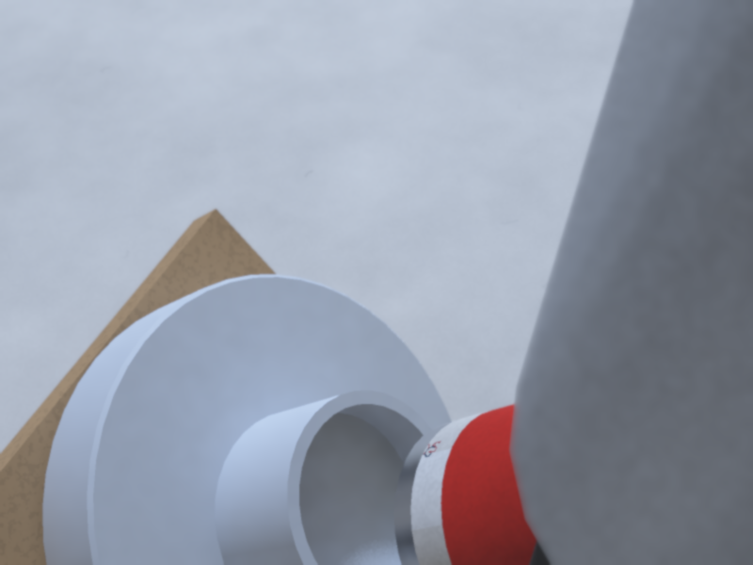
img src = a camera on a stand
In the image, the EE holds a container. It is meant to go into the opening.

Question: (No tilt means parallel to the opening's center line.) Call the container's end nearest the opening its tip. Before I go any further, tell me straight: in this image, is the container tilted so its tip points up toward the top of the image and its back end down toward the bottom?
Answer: No

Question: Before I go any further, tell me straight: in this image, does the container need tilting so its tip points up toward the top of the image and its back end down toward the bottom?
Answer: Yes

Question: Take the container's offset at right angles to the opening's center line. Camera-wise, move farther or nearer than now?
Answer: Farther

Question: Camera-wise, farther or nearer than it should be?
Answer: Nearer

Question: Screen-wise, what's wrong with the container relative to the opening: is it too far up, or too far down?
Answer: It's too far down on the screen.

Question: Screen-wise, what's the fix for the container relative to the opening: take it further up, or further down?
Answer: Take it further up on the screen.
